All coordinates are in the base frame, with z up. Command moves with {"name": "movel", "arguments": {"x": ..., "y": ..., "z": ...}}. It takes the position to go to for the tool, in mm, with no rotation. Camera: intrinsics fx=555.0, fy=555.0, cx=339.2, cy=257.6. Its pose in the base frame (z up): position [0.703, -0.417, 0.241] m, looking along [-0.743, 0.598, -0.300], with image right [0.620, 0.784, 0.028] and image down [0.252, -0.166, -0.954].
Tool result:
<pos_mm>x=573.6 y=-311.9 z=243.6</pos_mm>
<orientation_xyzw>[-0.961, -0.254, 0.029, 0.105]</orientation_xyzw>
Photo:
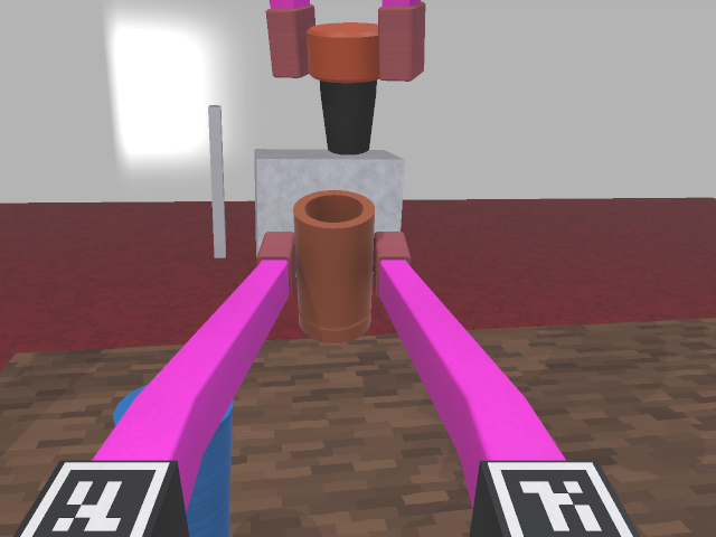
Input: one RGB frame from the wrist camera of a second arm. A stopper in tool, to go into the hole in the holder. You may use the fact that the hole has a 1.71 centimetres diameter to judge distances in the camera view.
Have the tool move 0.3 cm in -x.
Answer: {"name": "movel", "arguments": {"x": 570.6, "y": -311.9, "z": 243.6}}
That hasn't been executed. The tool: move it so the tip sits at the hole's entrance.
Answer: {"name": "movel", "arguments": {"x": 583.9, "y": -325.0, "z": 228.2}}
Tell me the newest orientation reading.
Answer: [-0.961, -0.254, 0.029, 0.105]
